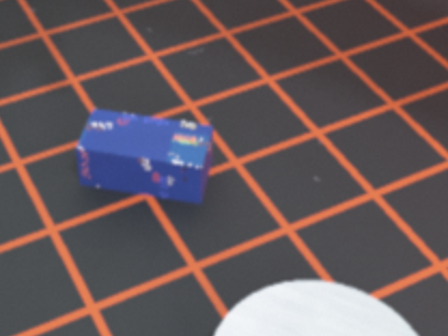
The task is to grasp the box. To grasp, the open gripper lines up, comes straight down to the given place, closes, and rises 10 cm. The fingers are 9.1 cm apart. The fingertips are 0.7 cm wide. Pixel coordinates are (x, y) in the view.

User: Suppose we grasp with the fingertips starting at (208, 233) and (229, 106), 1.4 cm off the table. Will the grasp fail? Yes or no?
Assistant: Yes
